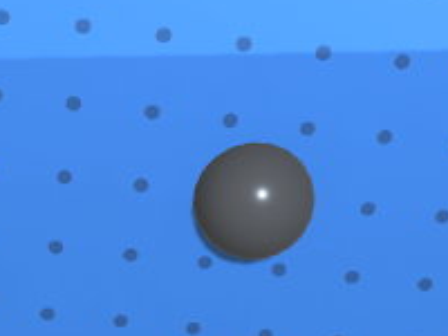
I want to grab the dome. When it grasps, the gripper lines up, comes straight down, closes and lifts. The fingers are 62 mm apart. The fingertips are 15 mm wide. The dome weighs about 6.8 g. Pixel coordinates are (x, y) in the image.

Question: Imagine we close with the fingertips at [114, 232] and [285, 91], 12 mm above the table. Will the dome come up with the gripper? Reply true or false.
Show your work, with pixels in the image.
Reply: Way in: clear.
Between the pads: nothing. They close 4 mm to the side of it.
Answer: false
